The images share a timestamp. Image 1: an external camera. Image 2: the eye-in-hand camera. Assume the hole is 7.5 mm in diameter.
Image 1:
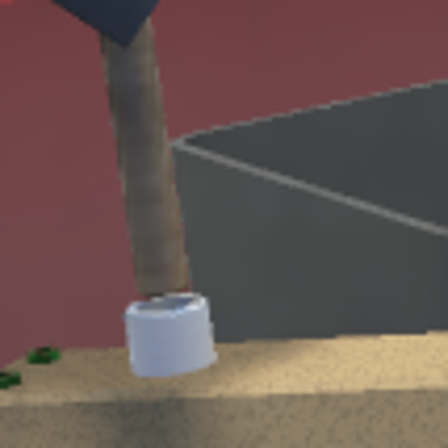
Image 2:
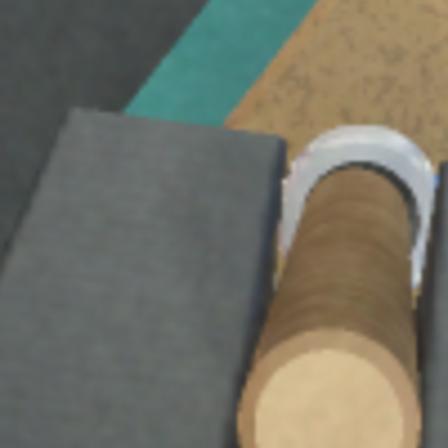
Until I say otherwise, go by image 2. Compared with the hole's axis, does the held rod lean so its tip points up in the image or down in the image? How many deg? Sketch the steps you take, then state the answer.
Tip at (354, 222)
50 mm back along its center line: (335, 375)
If it were straight, that would be at (341, 376)
The difference has a component of 0.4 px up in the image
At about 25.55 px/mm, that's 0.4 / 25.55 = 0.0 mm
Its rear end leans asin(0.0 / 50) = 0° that way
So: 0 deg
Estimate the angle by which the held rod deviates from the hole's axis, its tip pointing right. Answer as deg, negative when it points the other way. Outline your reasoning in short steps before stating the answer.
Tip at (354, 222)
50 mm back along its center line: (335, 375)
If it were straight, that would be at (341, 376)
The difference has a component of 6.7 px left
At about 24.9 px/mm, that's 6.7 / 24.9 = 0.3 mm
Its rear end leans asin(0.3 / 50) = 0° that way
So: 0
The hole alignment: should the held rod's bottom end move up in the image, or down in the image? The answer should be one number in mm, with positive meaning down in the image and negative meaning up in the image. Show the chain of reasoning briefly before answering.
Tip at (354, 222), hole at (360, 221)
Gap along the axis ≈ 1.5 mm
Pushed straight in, it lands at (355, 219)
Its miss has a component of 2.6 px up in the image
Scale that way ≈ 16.36 px/mm
Offset = 2.6 / 16.36 = 0.2 mm
So: 0.2
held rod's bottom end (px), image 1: (164, 291)
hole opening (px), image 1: (165, 304)
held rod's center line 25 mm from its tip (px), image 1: (135, 100)
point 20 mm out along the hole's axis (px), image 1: (142, 151)
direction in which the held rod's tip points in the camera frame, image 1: [0.11, 0.98, 0.15]
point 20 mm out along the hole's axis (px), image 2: (357, 267)
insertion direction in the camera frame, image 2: [0.01, 0.11, 0.99]
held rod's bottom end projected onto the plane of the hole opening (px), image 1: (165, 303)
